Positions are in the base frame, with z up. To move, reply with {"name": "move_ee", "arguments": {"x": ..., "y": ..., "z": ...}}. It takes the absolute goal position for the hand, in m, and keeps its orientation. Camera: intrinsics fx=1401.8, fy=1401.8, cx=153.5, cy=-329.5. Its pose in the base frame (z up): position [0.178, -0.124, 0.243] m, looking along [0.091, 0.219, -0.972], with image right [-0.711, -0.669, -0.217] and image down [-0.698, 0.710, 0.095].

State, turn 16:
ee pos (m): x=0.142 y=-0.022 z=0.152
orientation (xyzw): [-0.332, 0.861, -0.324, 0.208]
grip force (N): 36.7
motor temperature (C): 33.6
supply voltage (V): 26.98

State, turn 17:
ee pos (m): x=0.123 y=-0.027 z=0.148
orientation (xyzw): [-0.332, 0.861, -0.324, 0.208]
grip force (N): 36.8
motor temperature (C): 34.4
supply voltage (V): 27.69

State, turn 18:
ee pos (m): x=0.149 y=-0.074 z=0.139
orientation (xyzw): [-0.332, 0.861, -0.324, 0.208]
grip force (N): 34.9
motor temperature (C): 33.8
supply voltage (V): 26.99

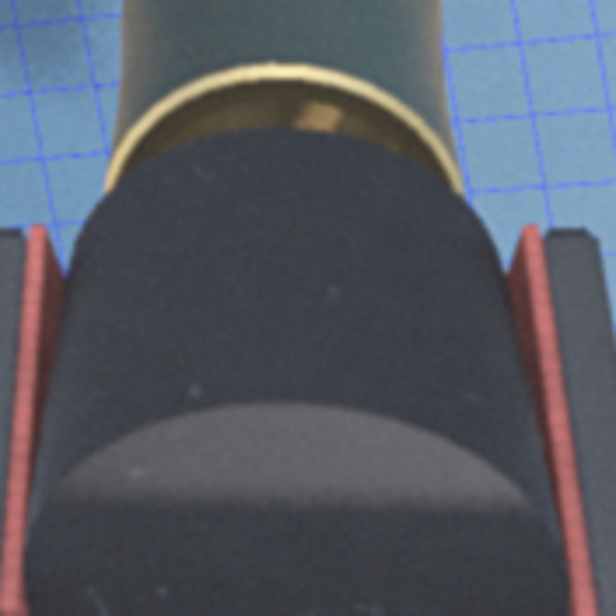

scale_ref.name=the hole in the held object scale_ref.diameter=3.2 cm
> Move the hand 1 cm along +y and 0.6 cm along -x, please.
{"name": "move_ee", "arguments": {"x": 0.143, "y": -0.064, "z": 0.139}}
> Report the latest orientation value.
[-0.332, 0.861, -0.324, 0.208]
